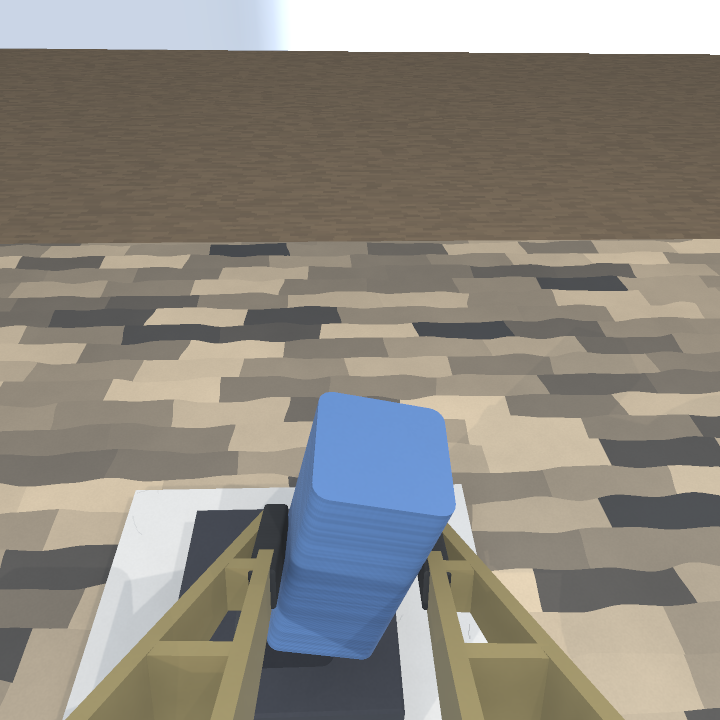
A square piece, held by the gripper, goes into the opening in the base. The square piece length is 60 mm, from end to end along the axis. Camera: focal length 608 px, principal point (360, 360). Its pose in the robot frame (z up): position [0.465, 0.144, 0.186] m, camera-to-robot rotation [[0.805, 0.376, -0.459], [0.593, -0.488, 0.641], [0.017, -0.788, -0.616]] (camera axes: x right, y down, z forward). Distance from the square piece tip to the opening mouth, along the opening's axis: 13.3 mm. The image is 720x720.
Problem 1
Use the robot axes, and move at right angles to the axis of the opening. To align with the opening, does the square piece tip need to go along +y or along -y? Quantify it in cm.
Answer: -y, 0.37 cm
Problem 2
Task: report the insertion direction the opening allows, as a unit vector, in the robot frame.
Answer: [0.00, 0.00, -1.00]
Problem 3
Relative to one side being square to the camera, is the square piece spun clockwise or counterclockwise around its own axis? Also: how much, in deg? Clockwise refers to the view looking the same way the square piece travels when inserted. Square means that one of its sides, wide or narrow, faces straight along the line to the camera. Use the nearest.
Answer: counterclockwise, 17.9°
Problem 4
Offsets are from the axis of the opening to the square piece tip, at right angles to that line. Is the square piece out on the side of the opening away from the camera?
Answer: No
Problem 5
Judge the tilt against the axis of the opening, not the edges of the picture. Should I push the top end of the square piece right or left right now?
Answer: Left
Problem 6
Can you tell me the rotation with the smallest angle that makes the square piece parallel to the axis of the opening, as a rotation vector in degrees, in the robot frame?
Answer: [4, -12, 0]
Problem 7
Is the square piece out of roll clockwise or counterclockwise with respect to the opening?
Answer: clockwise
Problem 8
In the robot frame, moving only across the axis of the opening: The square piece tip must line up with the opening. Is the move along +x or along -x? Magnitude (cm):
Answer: -x, 1.03 cm
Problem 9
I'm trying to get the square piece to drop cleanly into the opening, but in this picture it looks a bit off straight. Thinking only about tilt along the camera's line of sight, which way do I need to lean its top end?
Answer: Away from the camera
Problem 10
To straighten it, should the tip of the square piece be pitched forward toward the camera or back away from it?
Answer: The tip should be pitched forward toward the camera.
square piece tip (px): (322, 602)
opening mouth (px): (285, 618)
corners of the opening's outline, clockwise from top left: (241, 575), (333, 573), (334, 666), (229, 669)
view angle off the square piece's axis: 28.2°
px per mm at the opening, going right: 3.8
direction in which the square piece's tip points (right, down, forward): [-0.23, 0.73, 0.65]
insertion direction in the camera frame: [-0.02, 0.79, 0.62]
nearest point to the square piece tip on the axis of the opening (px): (282, 590)
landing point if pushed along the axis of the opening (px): (324, 629)
